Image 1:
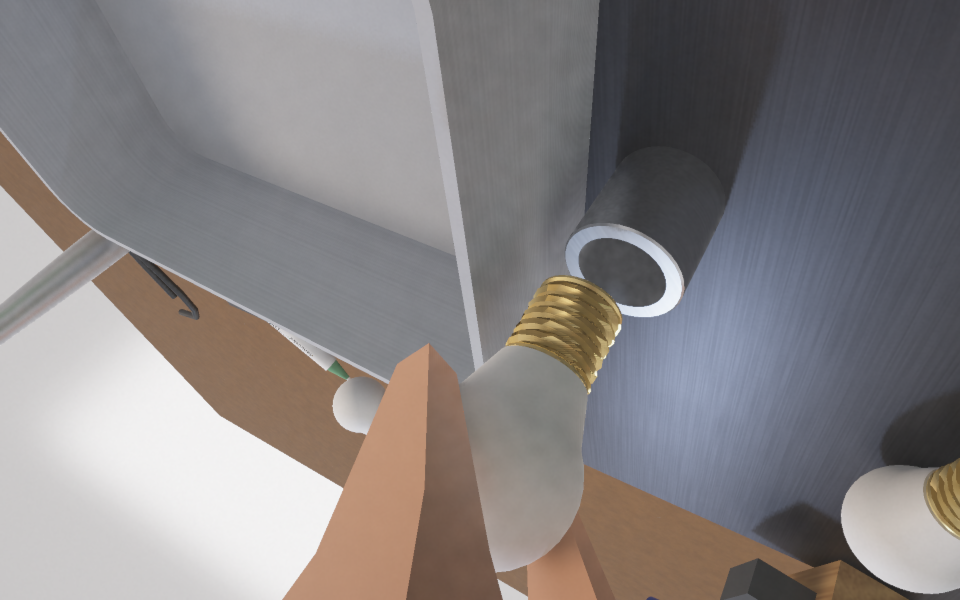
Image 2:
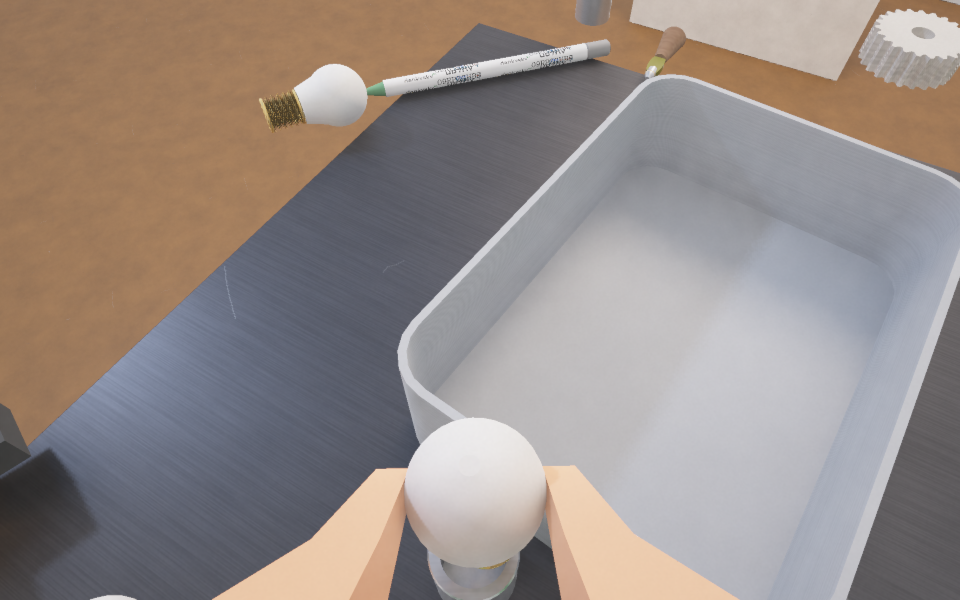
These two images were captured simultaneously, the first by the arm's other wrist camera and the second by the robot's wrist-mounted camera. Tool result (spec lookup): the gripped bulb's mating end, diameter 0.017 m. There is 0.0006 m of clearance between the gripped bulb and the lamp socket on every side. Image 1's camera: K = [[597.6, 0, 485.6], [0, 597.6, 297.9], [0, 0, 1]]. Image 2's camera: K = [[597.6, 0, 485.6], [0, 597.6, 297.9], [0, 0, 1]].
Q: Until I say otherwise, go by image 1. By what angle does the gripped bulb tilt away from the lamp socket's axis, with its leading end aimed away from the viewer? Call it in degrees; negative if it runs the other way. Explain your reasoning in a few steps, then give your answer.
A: If it were straight, the gripped bulb would be seen about 55° from end-on
It's seen about 57° from end-on
Its tail end leans 57 - 55 = 2° away from the viewer, so its leading end points toward the viewer
Answer: -2

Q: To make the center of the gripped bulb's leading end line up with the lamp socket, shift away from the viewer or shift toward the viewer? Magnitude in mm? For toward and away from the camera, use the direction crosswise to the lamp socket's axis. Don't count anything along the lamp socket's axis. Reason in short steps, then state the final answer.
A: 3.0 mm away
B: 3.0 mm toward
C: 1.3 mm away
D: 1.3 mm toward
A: Image 1: leading end at (581, 304), lamp socket at (620, 273)
Image 2: leading end at (486, 535), lamp socket at (473, 551)
Let g be the gap along the axis, d the offset away from image 1's camera, and s the offset to the right in image 1
s ≈ -3.4 mm
In image 1 it looks 8.4 mm out along the axis: 0.77 g + 0.64 d + 0.01 s = 8.4
In image 2 it looks 3.3 mm out along the axis: 0.22 g + 0.83 d - 0.51 s = 3.3
Solving: g = 12.0 mm, d = -1.3 mm
Answer: C

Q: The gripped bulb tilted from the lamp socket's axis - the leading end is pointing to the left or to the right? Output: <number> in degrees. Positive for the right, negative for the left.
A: -3

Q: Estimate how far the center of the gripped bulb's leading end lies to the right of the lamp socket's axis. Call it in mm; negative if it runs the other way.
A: -3.4
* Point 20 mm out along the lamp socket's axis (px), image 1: (576, 348)
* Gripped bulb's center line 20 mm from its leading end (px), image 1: (533, 391)
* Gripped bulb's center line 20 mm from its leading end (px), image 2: (480, 512)
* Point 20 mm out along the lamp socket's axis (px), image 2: (471, 531)
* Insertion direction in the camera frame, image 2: [0.01, 0.58, 0.81]
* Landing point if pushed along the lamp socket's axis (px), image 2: (486, 546)
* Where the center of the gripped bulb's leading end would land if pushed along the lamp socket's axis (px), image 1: (607, 261)

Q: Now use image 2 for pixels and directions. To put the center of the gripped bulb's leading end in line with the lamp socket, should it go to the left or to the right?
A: Left

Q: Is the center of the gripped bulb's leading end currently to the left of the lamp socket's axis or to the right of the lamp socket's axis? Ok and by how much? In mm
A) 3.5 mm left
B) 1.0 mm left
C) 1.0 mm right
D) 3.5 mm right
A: D
